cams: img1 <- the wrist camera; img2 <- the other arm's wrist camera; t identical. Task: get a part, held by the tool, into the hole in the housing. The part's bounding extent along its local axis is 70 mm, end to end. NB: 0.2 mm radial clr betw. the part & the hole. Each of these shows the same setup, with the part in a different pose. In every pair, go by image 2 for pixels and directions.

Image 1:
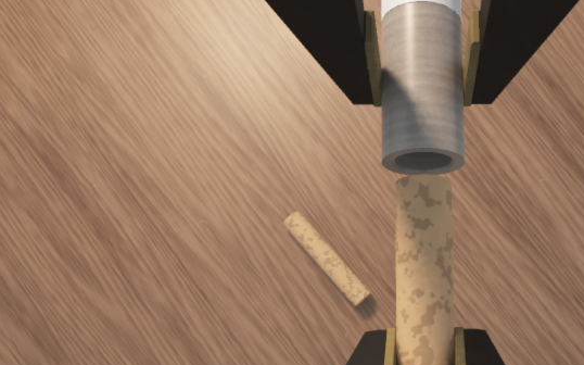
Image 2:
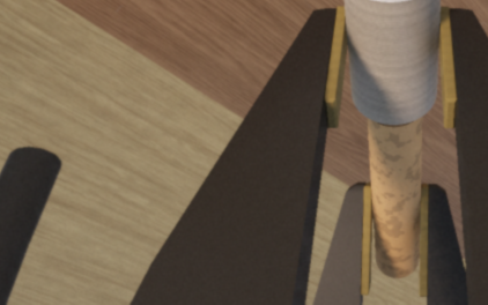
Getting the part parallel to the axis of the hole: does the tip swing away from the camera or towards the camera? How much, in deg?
0°

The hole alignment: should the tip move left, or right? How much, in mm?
0 mm

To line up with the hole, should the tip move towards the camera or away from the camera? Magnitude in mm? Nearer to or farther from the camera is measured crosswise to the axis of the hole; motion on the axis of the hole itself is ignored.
0 mm
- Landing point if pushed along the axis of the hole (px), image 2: [394, 90]

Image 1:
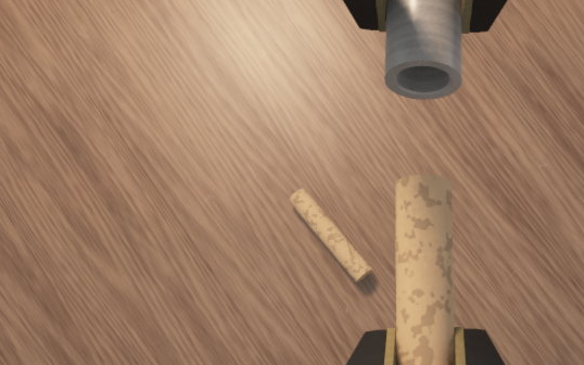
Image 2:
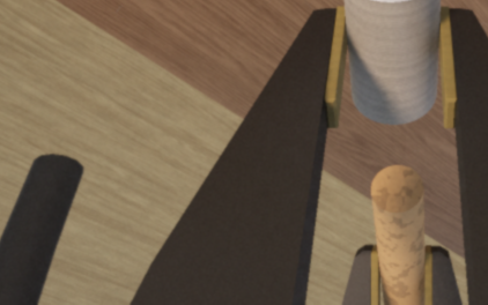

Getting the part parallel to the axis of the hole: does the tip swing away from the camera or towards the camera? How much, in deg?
Away, 2°

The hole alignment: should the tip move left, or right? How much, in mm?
0 mm

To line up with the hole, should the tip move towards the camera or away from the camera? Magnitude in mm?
Away, 6 mm
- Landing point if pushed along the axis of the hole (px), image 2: [395, 111]

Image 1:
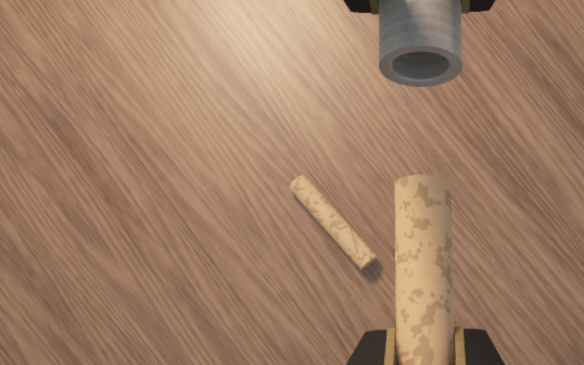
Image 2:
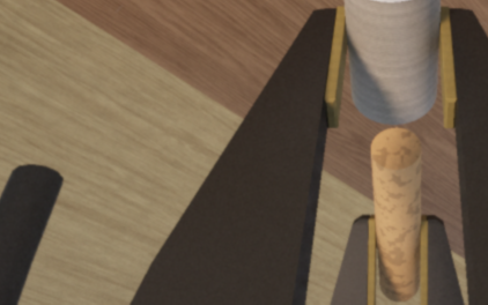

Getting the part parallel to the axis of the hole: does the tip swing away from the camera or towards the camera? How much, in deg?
Towards, 1°

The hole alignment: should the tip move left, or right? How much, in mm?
0 mm

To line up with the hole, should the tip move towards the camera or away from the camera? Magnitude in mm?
Towards, 4 mm
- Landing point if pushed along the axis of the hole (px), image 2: [394, 76]

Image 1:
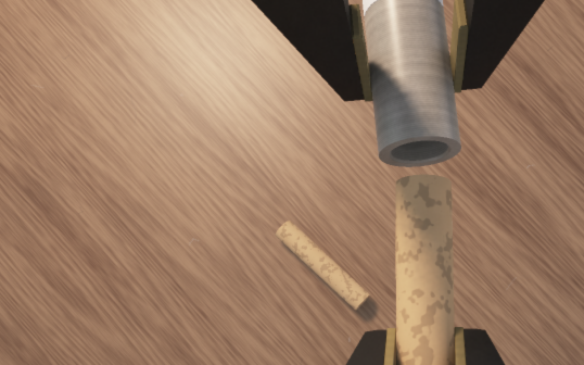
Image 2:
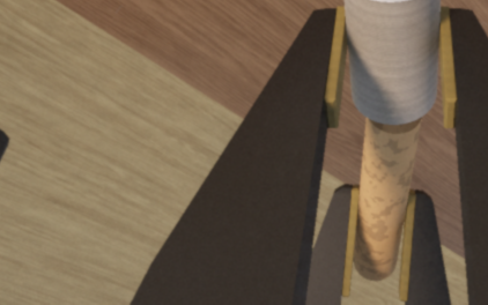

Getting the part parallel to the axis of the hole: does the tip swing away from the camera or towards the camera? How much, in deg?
0°

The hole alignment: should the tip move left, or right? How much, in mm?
0 mm

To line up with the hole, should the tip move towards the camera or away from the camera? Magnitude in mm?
0 mm
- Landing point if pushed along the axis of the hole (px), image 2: [394, 89]

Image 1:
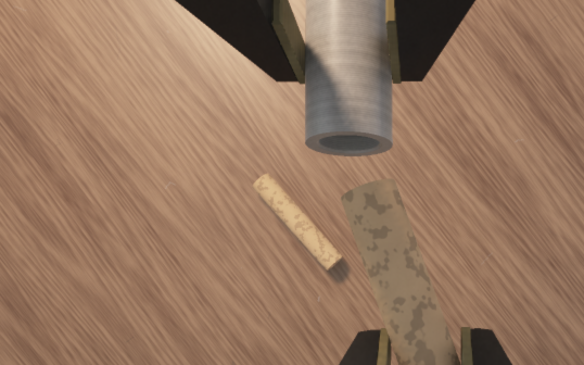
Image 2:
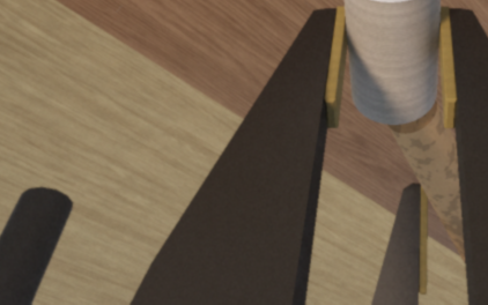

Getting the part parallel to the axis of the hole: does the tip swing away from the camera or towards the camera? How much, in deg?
Towards, 1°

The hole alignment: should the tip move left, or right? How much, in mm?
Left, 4 mm

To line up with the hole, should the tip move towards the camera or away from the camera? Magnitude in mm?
Towards, 2 mm
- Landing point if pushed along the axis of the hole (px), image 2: [411, 82]
